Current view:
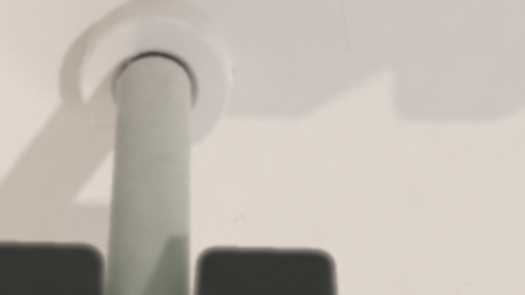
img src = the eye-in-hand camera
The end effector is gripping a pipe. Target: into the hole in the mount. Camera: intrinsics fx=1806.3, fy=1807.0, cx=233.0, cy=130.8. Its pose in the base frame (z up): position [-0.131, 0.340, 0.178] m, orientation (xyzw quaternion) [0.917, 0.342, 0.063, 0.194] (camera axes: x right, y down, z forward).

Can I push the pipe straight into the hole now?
Not yet. Tilt the pipe's tail end 4° to the left and 13° toward the viewer, pivoting on its tip. Shift the pipe 0.0011 m away from the viewer. Then slide it straight in.

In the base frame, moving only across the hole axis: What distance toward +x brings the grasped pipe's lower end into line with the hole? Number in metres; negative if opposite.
0.0006

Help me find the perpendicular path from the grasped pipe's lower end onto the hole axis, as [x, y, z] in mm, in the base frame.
[0.6, -0.9, 0.0]

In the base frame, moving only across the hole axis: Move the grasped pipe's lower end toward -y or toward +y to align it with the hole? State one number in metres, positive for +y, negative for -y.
-0.0009

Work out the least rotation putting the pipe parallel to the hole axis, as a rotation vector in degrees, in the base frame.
[-9, -10, 0]

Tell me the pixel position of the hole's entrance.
(154, 88)

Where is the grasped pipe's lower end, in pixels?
(154, 86)

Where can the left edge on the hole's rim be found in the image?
(116, 83)

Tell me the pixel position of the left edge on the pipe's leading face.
(118, 82)

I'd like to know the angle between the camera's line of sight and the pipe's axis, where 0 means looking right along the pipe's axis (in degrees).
36°

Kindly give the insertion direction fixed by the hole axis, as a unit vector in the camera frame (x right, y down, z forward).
[0.02, -0.40, 0.92]

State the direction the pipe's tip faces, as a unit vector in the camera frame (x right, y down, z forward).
[-0.02, -0.60, 0.80]

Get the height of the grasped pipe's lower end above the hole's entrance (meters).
0.0022 m

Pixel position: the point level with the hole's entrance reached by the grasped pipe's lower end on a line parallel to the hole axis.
(155, 77)

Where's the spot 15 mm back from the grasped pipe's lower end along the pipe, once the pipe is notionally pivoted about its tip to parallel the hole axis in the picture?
(143, 159)
